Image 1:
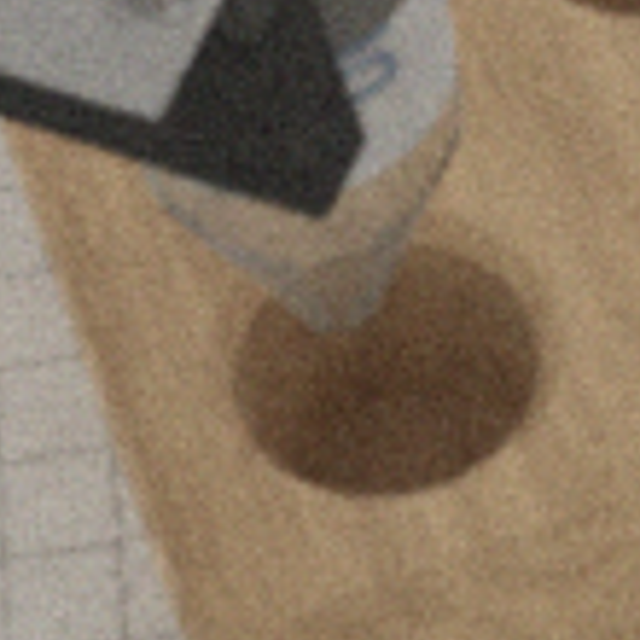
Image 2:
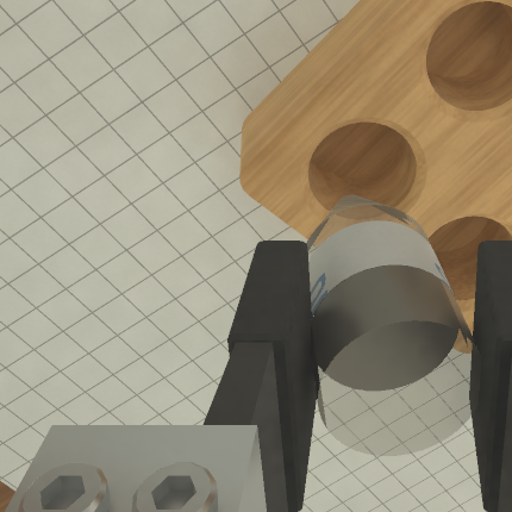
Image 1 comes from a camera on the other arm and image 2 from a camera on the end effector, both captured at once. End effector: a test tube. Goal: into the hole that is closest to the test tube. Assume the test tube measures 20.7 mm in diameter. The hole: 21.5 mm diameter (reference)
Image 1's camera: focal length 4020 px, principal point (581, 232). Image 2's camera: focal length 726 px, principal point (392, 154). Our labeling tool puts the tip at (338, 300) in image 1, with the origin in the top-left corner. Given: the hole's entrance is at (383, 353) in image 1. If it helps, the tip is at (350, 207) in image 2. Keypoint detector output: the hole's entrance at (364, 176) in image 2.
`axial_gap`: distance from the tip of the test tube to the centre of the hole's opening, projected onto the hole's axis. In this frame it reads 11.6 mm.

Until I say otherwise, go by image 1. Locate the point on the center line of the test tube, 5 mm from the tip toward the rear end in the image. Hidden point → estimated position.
(328, 254)
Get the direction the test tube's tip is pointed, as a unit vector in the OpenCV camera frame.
[0.08, 0.61, 0.78]
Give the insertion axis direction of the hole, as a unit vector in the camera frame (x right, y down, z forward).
[0.07, 0.59, 0.81]
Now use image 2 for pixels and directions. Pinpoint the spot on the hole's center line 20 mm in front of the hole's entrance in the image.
(379, 230)
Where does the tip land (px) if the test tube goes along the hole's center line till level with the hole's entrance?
(343, 177)
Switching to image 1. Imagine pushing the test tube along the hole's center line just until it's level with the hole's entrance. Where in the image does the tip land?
(358, 398)
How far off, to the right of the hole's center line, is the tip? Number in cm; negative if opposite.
-0.23
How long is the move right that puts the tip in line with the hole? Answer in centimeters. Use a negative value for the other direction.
0.23
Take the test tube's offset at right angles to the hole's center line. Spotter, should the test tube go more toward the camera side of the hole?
No
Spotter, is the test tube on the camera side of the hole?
Yes
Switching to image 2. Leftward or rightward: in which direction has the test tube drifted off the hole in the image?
Leftward
